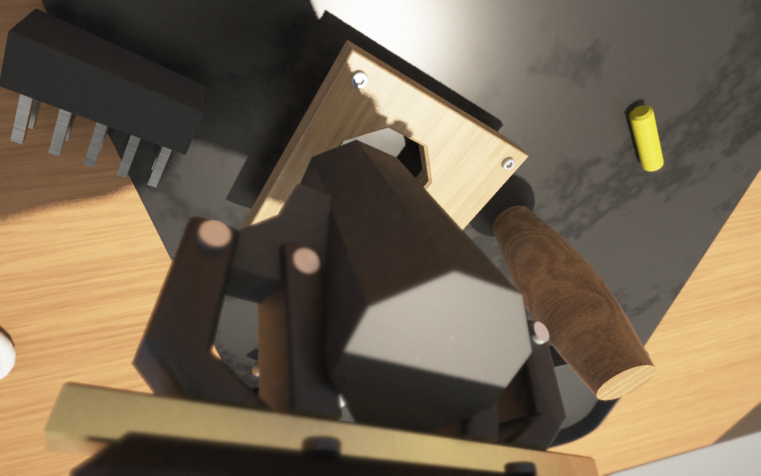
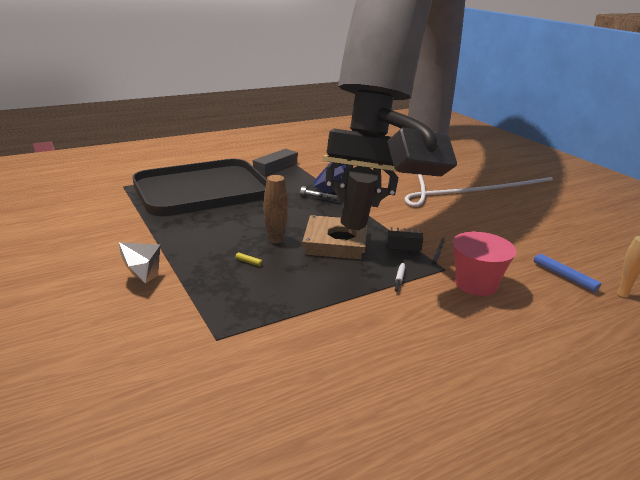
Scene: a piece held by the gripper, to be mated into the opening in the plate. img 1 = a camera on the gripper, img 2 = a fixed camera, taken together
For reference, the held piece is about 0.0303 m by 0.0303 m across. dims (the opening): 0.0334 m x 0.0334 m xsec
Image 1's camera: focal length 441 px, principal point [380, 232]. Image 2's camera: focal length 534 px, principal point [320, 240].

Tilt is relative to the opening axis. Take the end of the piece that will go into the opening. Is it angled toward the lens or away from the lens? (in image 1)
Away from the lens
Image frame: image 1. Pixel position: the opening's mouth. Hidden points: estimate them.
[377, 180]
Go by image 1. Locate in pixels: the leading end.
[352, 197]
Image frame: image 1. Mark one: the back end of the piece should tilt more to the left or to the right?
left
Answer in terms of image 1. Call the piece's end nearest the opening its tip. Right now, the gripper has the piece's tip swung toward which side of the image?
Left
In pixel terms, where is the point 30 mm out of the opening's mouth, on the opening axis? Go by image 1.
[402, 243]
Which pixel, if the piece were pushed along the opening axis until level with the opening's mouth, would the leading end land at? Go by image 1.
[343, 167]
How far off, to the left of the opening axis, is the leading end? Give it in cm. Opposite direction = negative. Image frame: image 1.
0.9
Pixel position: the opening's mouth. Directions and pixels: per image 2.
[342, 232]
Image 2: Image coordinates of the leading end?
[353, 221]
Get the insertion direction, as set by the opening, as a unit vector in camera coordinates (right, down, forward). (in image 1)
[-0.23, -0.65, 0.73]
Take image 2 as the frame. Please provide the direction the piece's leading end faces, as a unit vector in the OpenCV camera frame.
[-0.12, 0.75, 0.65]
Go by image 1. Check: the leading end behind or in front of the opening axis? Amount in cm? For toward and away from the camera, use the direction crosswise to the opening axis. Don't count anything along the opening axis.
In front, 0.9 cm
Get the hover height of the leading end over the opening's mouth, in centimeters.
1.5 cm
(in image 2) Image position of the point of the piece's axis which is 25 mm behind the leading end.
[357, 204]
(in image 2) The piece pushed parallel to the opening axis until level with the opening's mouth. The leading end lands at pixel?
[352, 232]
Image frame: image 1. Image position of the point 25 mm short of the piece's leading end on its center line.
[373, 238]
